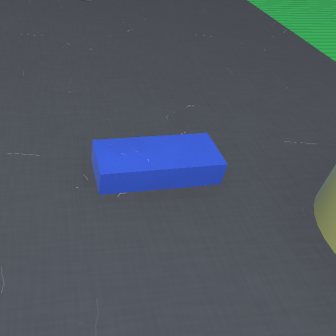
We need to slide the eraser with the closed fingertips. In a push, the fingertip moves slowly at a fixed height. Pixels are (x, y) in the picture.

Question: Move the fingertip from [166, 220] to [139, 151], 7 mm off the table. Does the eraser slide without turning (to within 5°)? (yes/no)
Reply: no
